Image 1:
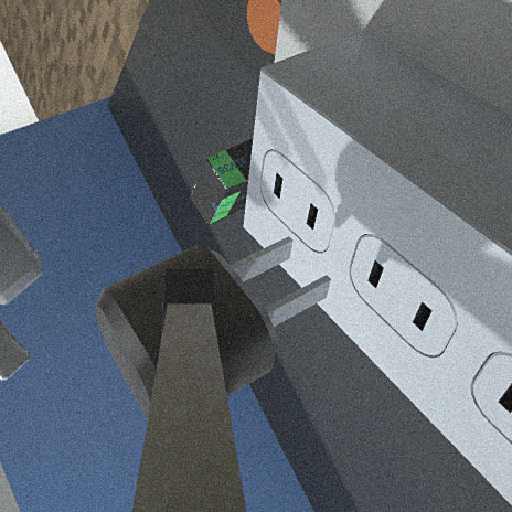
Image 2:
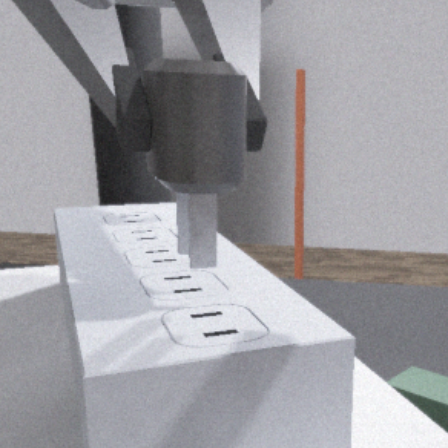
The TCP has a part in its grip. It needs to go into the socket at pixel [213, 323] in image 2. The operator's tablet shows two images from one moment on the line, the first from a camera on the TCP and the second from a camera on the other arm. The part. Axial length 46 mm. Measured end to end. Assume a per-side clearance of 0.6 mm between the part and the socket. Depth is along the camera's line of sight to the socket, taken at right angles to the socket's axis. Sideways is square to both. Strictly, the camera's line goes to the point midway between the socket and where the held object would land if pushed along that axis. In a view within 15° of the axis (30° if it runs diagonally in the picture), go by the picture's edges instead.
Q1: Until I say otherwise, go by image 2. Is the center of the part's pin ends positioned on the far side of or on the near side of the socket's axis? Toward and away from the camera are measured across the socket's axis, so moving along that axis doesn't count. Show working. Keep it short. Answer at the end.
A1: Image 2: tip at (196, 260), socket at (213, 323)
Image 1: tip at (308, 265), socket at (294, 200)
Let g be the gap along the axis, d the offset away from image 2's camera, and s the offset to the right in image 2
s ≈ -3.3 mm
In image 2 it looks 15.5 mm out along the axis: 0.94 g + 0.34 d = 15.5
In image 1 it looks 14.2 mm across the axis (down is positive): 0.93 d + 0.37 s = 14.2
Solving: g = 10.5 mm, d = 16.6 mm
=> far side

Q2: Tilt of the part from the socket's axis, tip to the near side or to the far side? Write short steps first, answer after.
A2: If it were straight, the part would be seen about 76° from end-on
It's seen about 74° from end-on
Its rear end leans 76 - 74 = 2° to the near side, so its tip points to the far side
=> far side

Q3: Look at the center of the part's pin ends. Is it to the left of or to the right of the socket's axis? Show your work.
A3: Tip at (196, 260), socket at (213, 323)
Gap along the axis ≈ 10.4 mm
Pushed straight in, it lands at (198, 301)
Its miss has a component of 14.4 px left
Scale that way ≈ 4.32 px/mm
Offset = 14.4 / 4.32 = 3.3 mm
=> left

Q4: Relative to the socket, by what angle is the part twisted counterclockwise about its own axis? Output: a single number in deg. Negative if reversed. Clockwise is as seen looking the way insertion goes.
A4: 1

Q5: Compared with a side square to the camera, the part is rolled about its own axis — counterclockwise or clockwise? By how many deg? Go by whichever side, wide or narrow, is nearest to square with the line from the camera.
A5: counterclockwise, 13°
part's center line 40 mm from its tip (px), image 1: (150, 347)
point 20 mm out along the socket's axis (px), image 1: (229, 233)
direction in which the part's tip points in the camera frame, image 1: [0.86, -0.34, 0.37]
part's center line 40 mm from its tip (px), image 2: (193, 89)
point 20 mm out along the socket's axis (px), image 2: (211, 236)
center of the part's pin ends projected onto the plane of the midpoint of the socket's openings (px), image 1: (342, 246)
